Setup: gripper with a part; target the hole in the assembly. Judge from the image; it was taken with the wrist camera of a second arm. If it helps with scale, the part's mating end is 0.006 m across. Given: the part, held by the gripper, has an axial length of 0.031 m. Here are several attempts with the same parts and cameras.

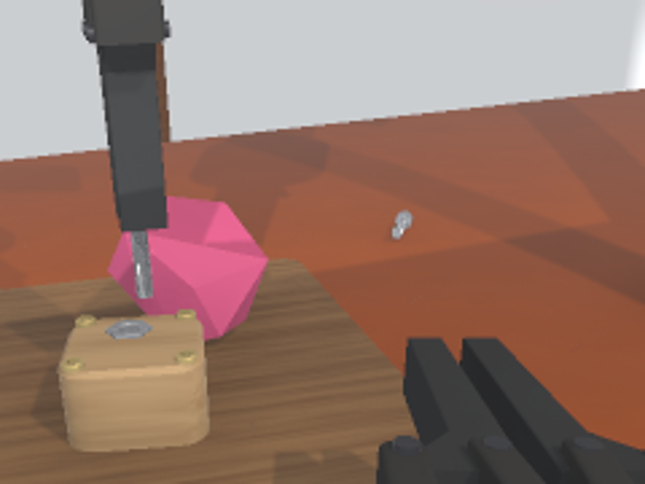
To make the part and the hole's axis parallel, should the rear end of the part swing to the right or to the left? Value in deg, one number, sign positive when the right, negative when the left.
0.2
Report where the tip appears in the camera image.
[145, 295]
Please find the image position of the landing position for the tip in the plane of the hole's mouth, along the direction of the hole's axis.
[148, 322]

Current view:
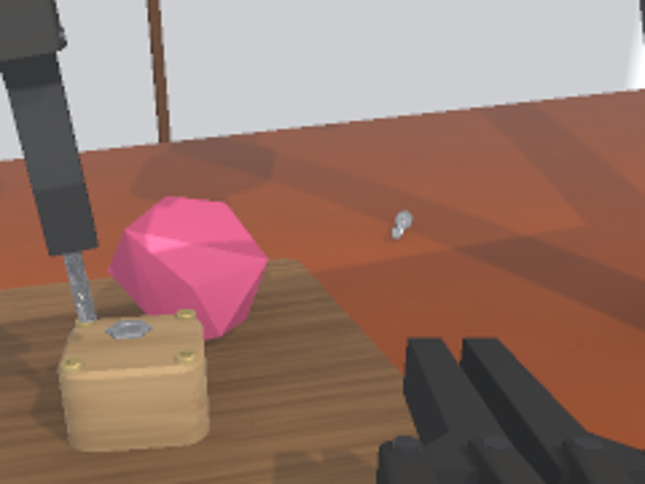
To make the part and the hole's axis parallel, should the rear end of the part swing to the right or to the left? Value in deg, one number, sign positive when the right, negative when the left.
5.3
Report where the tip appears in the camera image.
[87, 319]
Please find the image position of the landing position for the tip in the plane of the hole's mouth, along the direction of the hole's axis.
[91, 344]

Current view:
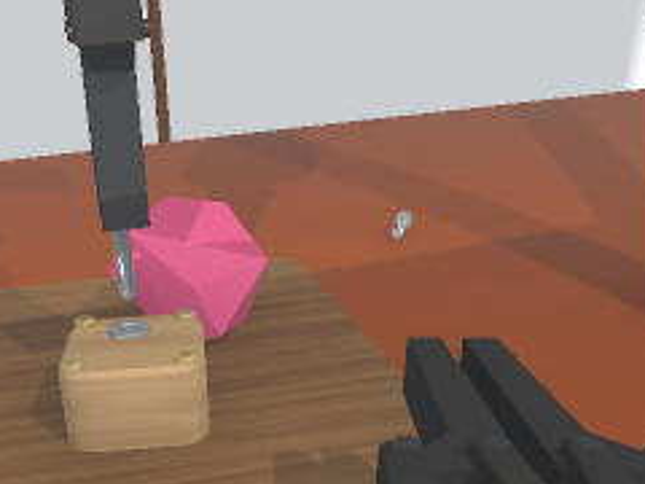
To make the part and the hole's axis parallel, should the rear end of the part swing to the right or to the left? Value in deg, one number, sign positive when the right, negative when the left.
0.0
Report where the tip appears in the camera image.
[128, 294]
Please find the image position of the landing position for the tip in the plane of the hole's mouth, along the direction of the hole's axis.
[131, 322]

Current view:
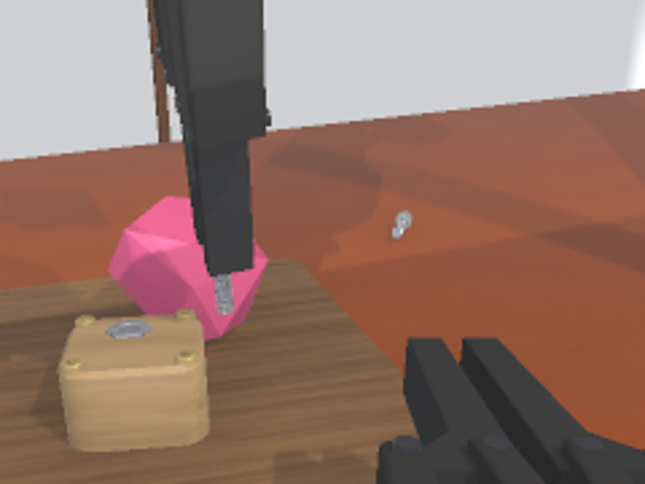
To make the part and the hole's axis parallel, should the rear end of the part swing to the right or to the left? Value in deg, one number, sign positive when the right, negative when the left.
3.0
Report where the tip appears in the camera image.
[225, 309]
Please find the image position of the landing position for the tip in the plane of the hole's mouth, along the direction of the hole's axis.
[225, 312]

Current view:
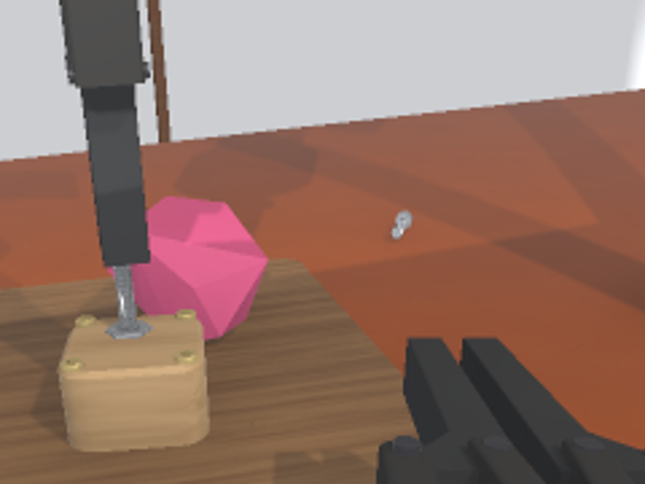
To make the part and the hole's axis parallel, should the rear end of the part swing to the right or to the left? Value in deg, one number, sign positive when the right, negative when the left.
0.0
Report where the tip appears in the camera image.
[128, 327]
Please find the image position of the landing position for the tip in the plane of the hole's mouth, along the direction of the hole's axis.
[128, 327]

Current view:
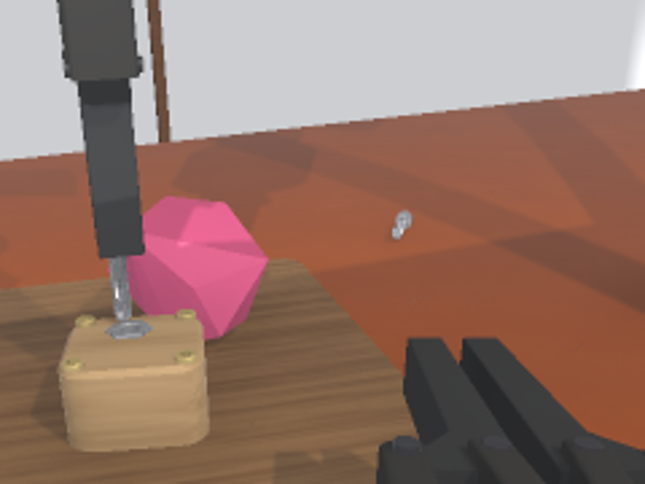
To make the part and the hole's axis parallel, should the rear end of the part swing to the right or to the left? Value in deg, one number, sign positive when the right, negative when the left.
-0.3
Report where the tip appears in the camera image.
[123, 316]
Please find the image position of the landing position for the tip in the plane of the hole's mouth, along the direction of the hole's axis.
[123, 320]

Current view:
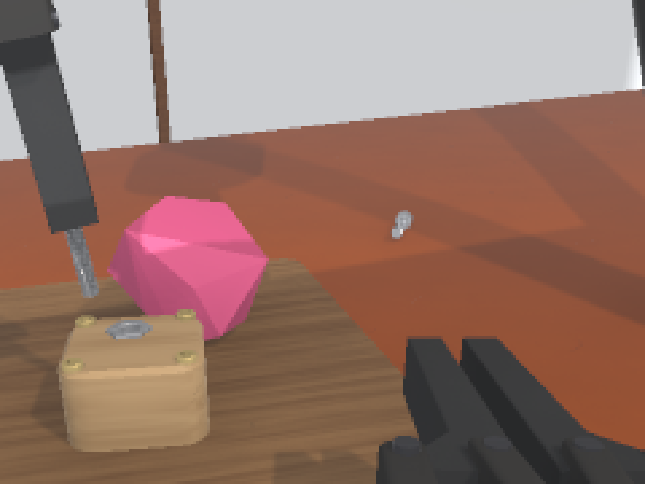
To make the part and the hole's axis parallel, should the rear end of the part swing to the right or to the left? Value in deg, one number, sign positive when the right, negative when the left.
7.5
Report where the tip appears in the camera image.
[91, 294]
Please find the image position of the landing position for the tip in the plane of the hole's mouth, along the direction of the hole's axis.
[96, 331]

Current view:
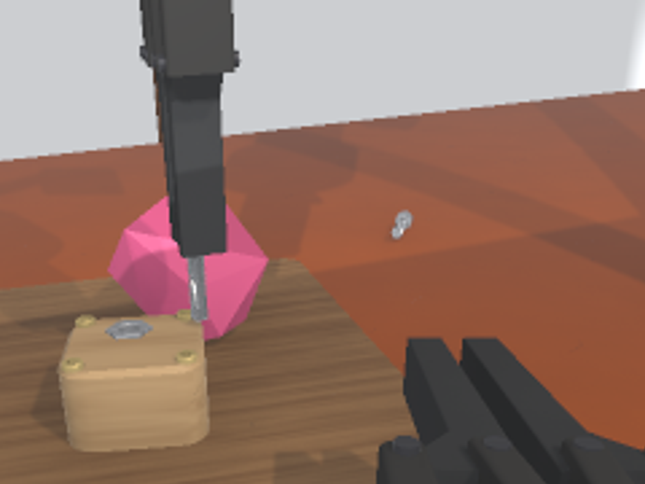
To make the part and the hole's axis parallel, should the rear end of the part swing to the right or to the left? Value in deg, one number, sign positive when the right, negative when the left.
0.0
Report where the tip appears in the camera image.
[199, 317]
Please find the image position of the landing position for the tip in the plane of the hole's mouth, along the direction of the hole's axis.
[200, 322]
